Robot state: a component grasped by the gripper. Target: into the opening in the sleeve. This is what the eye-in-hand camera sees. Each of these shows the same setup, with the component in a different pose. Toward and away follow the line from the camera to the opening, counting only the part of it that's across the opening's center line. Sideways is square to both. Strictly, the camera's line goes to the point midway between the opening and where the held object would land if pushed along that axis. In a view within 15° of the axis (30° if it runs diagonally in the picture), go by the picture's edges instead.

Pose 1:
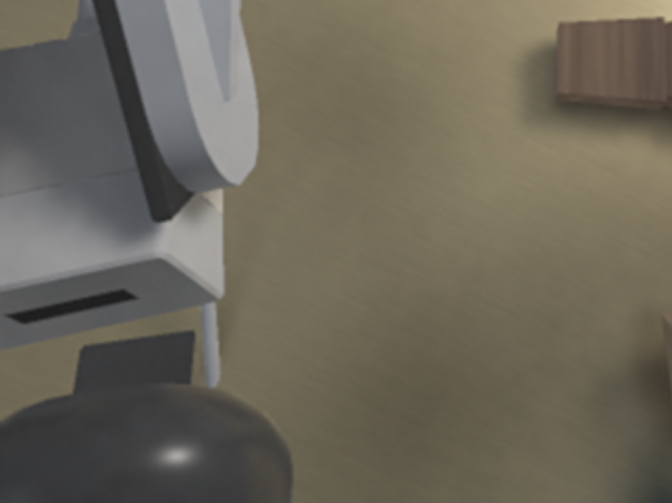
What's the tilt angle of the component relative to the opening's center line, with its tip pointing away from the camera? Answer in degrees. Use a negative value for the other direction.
6
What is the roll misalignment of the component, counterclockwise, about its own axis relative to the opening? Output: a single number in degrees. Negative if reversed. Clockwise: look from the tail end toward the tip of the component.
-8
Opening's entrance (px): (73, 306)

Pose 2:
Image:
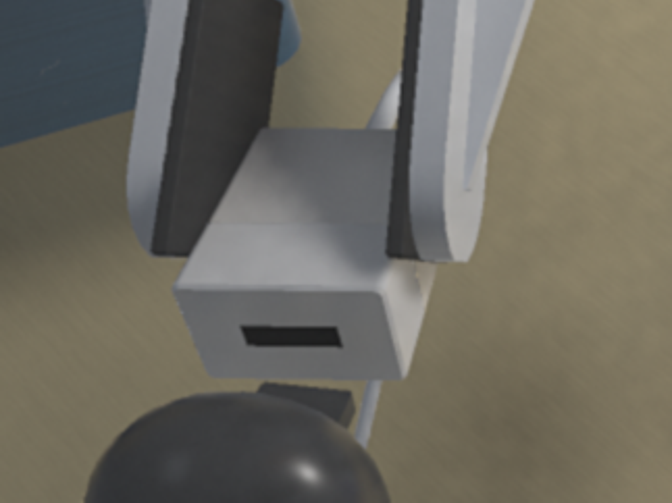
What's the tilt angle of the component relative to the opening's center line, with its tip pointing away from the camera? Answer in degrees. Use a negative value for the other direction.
1
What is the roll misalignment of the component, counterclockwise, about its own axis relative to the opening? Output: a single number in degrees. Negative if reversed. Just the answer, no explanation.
0
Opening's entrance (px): (291, 336)

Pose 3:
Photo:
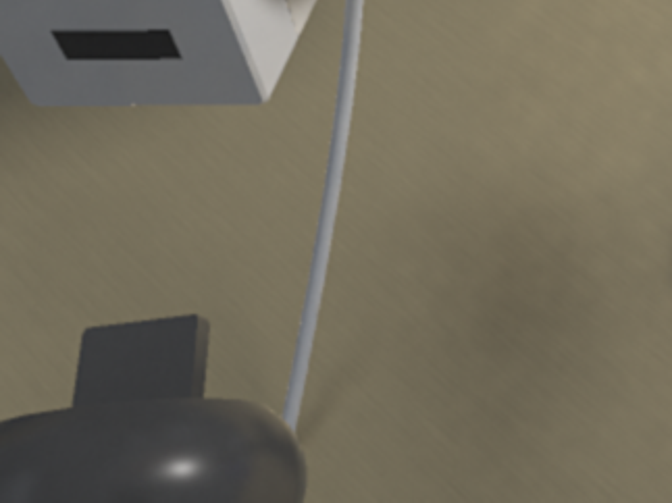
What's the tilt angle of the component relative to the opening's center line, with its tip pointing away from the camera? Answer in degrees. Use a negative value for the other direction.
-14
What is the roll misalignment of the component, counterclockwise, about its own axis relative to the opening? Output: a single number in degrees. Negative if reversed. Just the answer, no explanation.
-1
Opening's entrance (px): (117, 45)

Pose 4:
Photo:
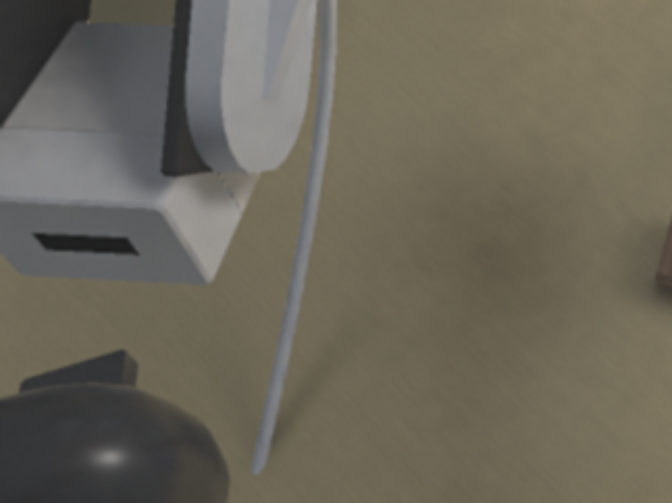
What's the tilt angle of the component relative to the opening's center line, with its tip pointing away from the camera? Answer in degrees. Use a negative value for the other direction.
14
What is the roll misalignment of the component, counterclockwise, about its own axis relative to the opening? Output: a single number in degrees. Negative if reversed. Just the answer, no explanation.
5
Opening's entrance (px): (85, 244)

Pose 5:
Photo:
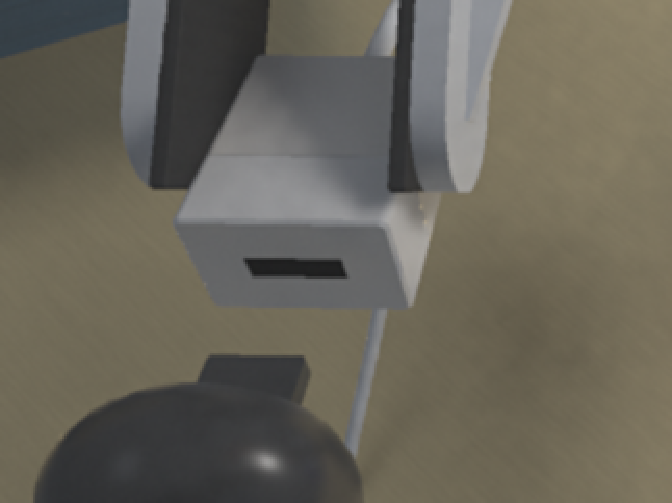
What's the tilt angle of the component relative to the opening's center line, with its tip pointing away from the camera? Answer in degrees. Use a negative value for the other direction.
0
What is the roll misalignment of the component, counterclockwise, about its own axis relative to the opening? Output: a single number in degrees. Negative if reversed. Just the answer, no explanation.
0
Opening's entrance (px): (296, 268)
